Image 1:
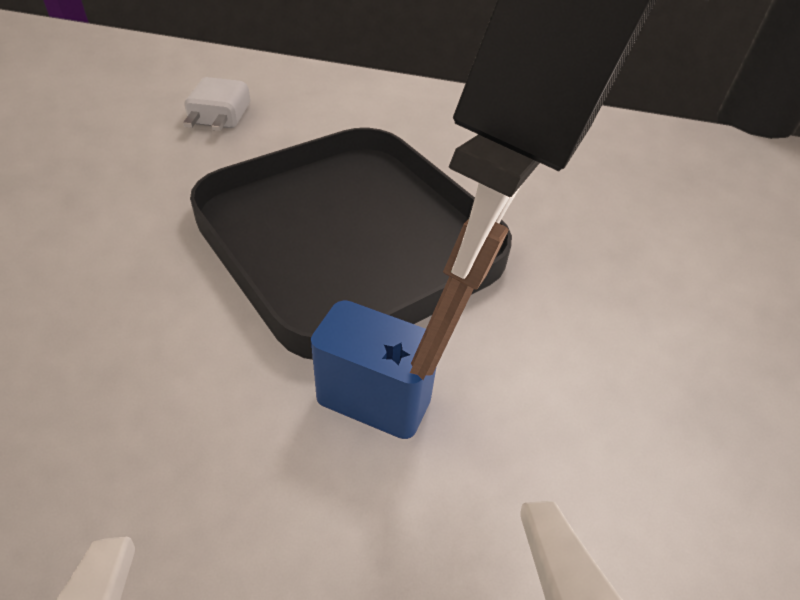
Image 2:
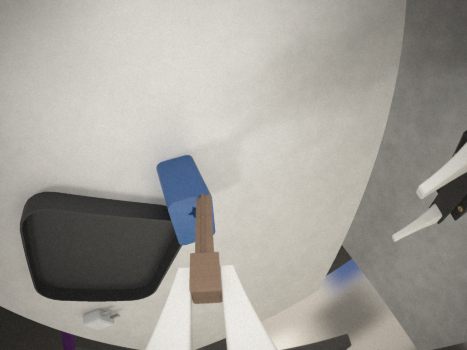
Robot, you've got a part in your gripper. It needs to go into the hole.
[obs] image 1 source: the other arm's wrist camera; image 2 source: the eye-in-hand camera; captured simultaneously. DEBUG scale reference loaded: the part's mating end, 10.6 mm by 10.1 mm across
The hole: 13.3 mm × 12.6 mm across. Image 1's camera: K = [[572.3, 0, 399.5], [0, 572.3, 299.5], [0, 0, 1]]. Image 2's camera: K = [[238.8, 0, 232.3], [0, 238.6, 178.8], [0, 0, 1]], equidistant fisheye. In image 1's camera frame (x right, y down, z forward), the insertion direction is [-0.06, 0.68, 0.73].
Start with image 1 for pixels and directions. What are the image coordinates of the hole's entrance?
[395, 353]
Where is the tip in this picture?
[420, 371]
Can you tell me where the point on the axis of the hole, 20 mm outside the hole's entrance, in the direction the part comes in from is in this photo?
[397, 323]
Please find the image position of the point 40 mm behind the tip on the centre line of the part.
[454, 296]
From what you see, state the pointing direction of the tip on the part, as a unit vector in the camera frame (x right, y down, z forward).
[-0.32, 0.79, 0.53]
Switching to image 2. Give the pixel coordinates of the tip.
[204, 198]
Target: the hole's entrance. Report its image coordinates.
[196, 211]
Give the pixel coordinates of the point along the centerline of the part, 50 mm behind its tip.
[205, 259]
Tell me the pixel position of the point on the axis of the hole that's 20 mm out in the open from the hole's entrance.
[205, 233]
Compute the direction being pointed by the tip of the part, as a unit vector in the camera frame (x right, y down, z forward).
[-0.10, -0.56, 0.82]
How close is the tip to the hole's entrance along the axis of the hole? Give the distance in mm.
3.0 mm
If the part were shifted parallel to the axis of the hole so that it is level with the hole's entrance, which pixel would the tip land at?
[203, 195]
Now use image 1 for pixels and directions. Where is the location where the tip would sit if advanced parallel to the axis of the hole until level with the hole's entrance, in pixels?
[419, 375]
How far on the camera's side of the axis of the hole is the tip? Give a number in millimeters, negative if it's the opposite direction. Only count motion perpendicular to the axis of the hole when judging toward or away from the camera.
10.5
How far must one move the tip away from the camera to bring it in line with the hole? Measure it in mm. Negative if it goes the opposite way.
10.5
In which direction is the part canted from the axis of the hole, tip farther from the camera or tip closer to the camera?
closer
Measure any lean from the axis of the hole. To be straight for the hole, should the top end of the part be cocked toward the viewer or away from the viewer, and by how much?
Toward the viewer, 14°
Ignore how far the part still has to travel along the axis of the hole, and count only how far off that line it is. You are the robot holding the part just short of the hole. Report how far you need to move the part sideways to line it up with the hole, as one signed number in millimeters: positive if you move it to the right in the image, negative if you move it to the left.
-11.6 mm
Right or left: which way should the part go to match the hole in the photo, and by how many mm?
Left, 11.6 mm
